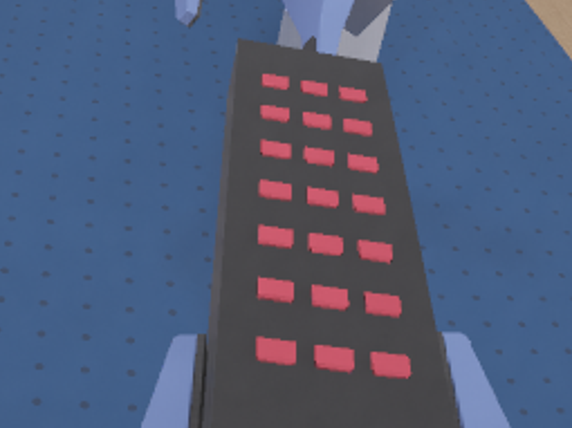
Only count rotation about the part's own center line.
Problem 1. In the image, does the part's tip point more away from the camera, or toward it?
Away
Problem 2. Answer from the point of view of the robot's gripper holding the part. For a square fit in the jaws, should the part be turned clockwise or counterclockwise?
Counterclockwise
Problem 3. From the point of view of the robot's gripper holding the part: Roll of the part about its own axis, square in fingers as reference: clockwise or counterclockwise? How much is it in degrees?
Clockwise, 11°
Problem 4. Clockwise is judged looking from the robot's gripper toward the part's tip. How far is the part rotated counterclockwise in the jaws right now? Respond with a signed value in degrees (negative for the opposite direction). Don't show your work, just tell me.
-11
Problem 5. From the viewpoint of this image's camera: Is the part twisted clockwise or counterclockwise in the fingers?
Clockwise
